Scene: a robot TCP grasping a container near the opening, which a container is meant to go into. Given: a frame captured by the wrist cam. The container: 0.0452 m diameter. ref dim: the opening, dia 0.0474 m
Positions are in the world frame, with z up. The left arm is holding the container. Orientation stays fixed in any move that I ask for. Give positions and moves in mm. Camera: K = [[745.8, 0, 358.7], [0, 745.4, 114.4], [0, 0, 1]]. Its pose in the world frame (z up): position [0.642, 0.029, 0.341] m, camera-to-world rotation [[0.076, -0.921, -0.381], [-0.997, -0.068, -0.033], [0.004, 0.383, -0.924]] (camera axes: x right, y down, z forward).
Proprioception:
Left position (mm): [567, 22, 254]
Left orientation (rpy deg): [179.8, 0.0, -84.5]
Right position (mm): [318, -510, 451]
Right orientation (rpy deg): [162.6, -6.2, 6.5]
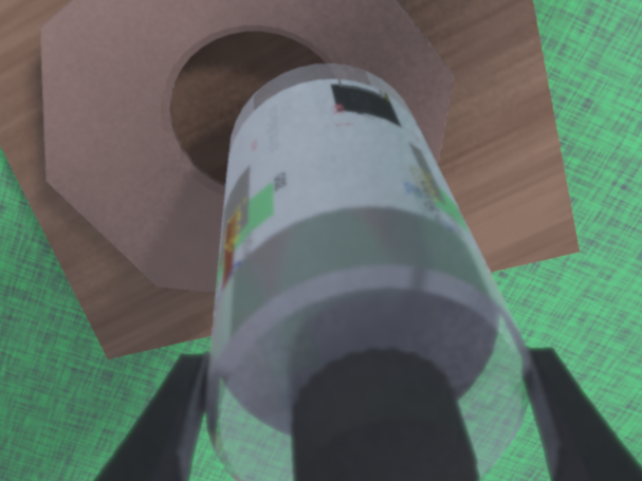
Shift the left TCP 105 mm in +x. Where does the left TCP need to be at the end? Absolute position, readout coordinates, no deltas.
[672, 22, 254]
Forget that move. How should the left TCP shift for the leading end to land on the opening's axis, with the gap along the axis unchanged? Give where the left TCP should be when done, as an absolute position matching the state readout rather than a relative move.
[565, 41, 254]
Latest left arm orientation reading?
[179.8, 0.0, -84.5]
